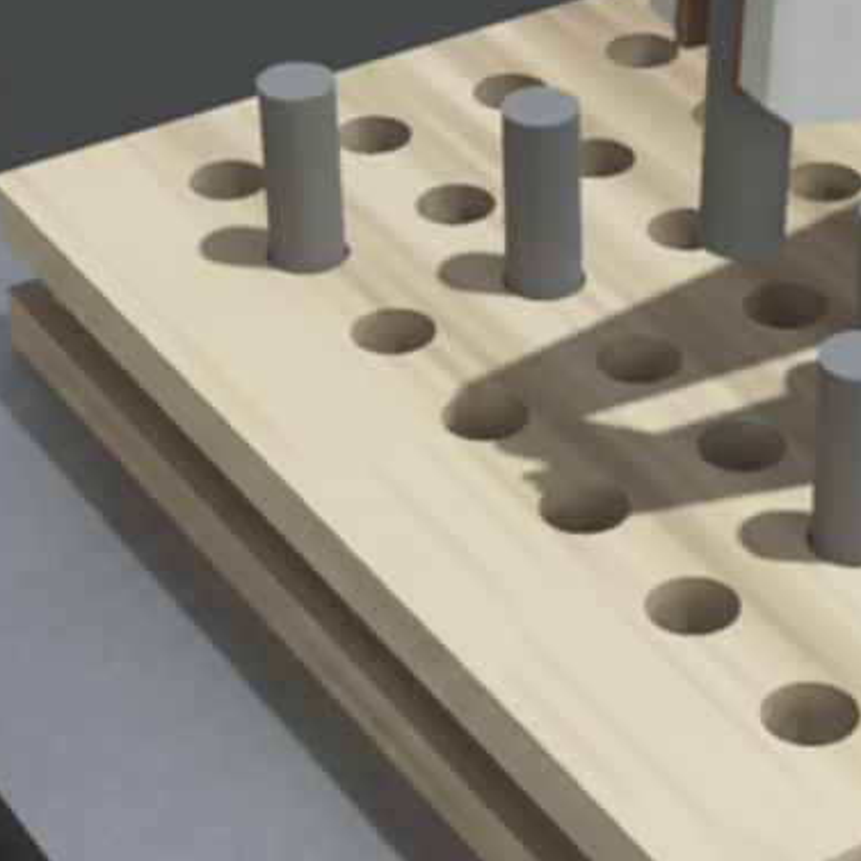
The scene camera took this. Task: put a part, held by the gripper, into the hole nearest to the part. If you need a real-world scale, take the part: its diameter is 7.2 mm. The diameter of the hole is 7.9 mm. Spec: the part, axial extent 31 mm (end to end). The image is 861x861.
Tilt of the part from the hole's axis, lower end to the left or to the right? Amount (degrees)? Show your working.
Lower end at [741, 239]
10 mm back along its center line: [747, 129]
If it were straight, that would be at [743, 133]
The difference has a component of 4.3 px to the right
At about 12.49 px/mm, that's 4.3 / 12.49 = 0.3 mm
Its rear end leans asin(0.3 / 10) = 2° that way, so its lower end points to the left
So: left, 2°
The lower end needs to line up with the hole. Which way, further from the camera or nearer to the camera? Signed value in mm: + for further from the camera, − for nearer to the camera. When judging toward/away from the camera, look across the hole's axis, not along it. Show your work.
Lower end at [741, 239], hole at [742, 445]
Gap along the axis ≈ 22.5 mm
Pushed straight in, it lands at [736, 463]
Its miss has a component of 17.6 px nearer to the camera
Scale that way ≈ 6.72 px/mm
Offset = 17.6 / 6.72 = 2.6 mm
So: 2.6
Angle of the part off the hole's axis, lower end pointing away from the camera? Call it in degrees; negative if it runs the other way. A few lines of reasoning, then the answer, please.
If it were straight, the part would be seen about 58° from end-on
It's seen about 62° from end-on
Its rear end leans 62 - 58 = 4° further from the camera, so its lower end points nearer to the camera
So: -4
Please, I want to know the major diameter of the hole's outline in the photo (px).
91 px
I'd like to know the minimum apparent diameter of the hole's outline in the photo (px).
52 px
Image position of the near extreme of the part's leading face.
[740, 260]
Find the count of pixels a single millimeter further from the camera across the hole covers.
6.7
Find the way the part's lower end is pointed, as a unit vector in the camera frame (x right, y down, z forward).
[-0.04, 0.85, 0.53]
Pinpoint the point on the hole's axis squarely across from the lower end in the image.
[747, 223]
